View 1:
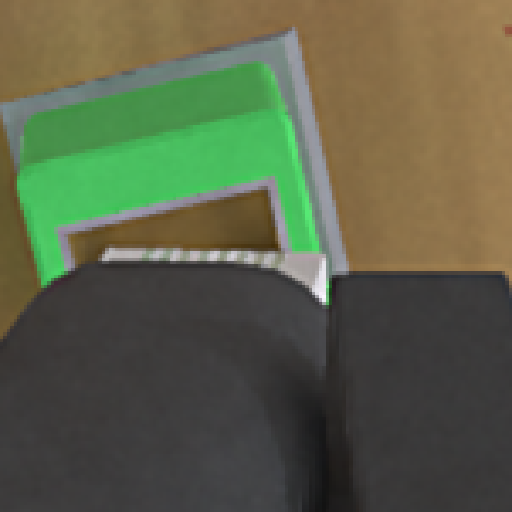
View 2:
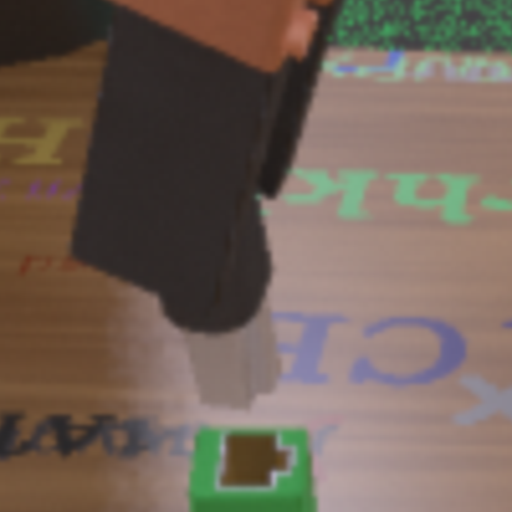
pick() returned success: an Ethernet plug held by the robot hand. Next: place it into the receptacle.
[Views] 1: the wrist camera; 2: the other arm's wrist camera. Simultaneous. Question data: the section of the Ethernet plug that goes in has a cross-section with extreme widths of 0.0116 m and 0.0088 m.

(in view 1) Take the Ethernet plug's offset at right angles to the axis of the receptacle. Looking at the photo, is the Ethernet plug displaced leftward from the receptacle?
No

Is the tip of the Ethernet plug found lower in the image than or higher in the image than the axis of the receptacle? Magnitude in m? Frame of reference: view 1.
0.0005 m higher

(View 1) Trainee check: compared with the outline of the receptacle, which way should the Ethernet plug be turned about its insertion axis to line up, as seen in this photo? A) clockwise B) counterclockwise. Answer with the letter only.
B

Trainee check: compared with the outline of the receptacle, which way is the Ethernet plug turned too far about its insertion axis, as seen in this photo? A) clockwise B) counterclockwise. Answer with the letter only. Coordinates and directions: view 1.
A
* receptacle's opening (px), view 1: (180, 267)
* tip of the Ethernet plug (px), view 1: (217, 310)
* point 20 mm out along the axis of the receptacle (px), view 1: (191, 355)
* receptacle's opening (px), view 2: (248, 460)
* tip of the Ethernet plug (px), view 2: (237, 378)
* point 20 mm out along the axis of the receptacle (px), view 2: (230, 336)
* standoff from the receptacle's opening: 0.0122 m
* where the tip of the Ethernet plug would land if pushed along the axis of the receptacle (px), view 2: (248, 452)
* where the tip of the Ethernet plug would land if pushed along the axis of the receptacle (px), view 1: (208, 259)

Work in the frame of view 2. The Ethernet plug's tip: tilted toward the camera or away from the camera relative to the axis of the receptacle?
away

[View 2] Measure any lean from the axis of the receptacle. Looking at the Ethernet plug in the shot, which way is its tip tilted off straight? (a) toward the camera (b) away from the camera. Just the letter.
b

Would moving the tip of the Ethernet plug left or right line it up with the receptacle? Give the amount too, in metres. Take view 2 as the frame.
0.0002 m left
